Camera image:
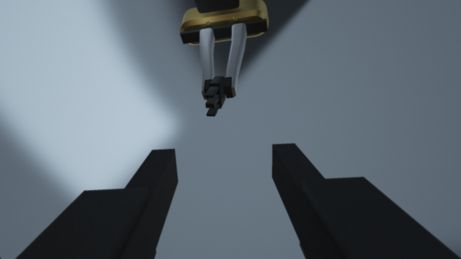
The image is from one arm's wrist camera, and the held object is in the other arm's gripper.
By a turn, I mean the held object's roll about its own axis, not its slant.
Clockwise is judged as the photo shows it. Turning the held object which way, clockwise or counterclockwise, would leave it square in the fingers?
counterclockwise
